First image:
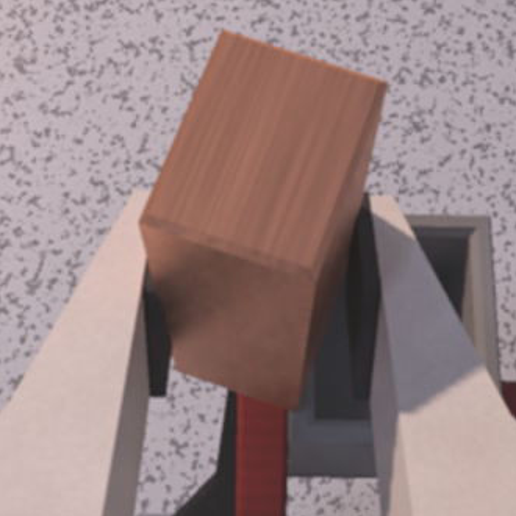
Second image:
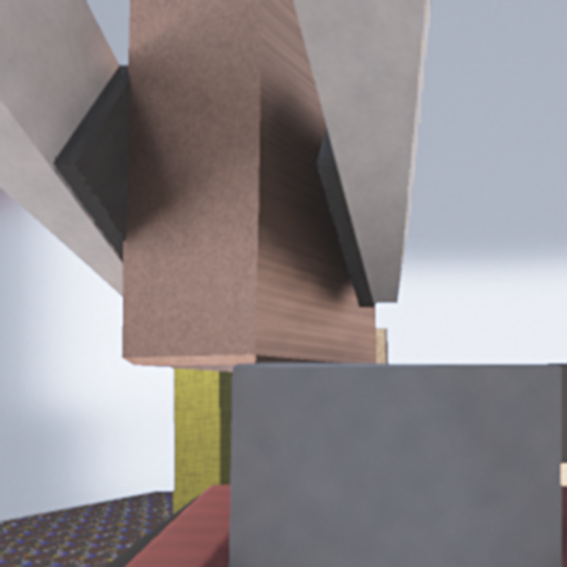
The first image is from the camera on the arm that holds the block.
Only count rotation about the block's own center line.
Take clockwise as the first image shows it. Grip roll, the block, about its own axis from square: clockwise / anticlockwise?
clockwise
